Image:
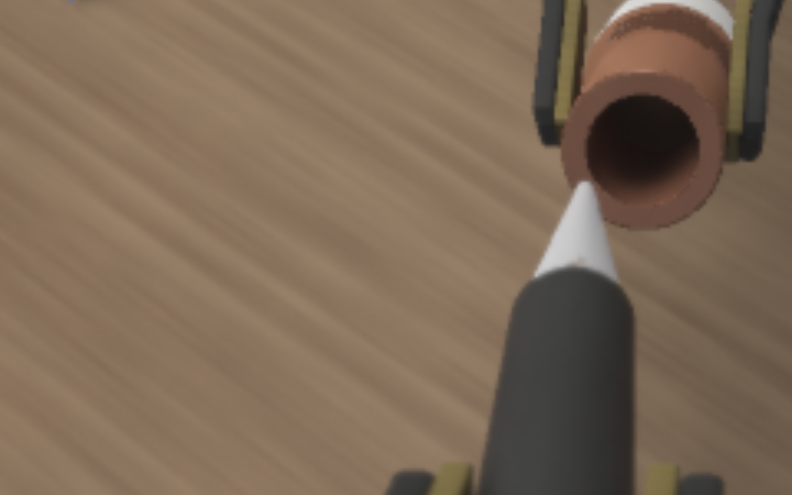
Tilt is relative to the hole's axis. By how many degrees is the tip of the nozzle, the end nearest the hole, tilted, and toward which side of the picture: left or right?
3.6° to the left
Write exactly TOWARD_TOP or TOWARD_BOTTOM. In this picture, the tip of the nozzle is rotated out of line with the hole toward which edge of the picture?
TOWARD_TOP
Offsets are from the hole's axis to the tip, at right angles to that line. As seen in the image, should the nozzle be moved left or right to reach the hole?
Right
